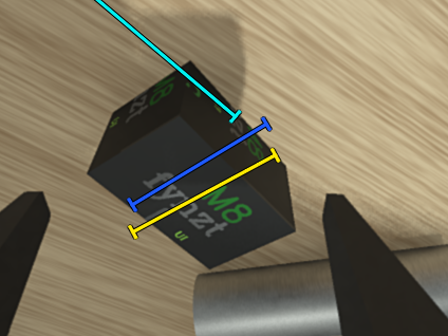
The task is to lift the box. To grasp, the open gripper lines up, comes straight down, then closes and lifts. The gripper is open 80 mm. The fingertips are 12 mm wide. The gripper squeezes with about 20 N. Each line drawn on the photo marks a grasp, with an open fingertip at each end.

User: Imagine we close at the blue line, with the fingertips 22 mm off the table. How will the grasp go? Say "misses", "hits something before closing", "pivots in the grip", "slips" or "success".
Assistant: success
